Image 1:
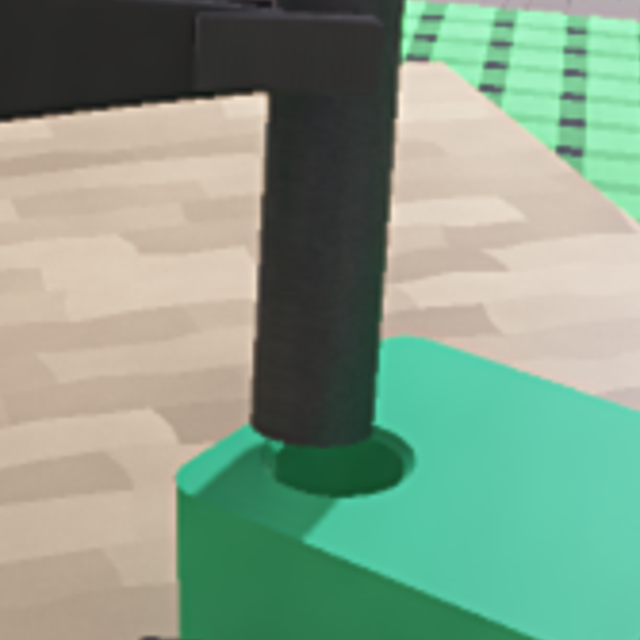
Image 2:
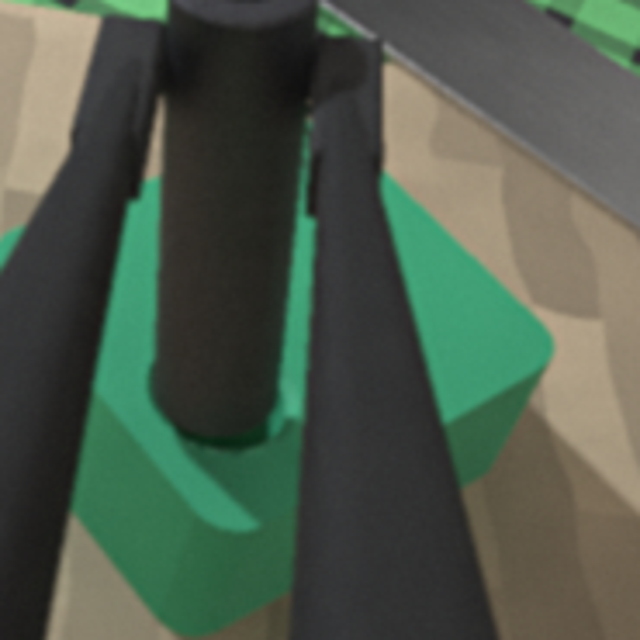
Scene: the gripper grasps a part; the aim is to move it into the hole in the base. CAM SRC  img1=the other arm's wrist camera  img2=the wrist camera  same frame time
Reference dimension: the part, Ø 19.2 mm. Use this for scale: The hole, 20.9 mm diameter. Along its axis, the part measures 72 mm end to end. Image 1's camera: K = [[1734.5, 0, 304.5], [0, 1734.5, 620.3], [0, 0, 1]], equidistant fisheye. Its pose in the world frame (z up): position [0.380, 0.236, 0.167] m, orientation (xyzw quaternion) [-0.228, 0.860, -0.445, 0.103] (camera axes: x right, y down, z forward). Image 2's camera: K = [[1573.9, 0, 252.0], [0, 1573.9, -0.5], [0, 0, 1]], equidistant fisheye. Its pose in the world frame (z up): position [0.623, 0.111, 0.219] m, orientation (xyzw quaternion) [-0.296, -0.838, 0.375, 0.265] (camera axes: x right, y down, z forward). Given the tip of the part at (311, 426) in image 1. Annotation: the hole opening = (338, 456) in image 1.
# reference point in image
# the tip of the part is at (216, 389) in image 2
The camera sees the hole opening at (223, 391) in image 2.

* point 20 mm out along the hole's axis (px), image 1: (343, 341)
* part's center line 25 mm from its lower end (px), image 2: (224, 267)
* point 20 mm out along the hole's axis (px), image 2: (252, 307)
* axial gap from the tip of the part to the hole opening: 4.8 mm
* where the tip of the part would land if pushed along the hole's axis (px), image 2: (209, 408)
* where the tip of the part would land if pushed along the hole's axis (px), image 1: (310, 453)
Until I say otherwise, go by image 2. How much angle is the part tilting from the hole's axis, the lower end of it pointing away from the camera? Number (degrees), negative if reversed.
-2.4
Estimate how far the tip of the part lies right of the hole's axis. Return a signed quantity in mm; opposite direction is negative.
-1.1
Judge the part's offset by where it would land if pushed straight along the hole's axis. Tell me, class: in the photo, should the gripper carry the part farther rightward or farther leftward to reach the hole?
It should carry it farther rightward.
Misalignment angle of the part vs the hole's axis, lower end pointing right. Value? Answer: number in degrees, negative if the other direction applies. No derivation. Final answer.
10.1
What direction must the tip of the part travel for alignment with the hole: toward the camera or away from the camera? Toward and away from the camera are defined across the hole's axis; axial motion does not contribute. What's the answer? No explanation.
away
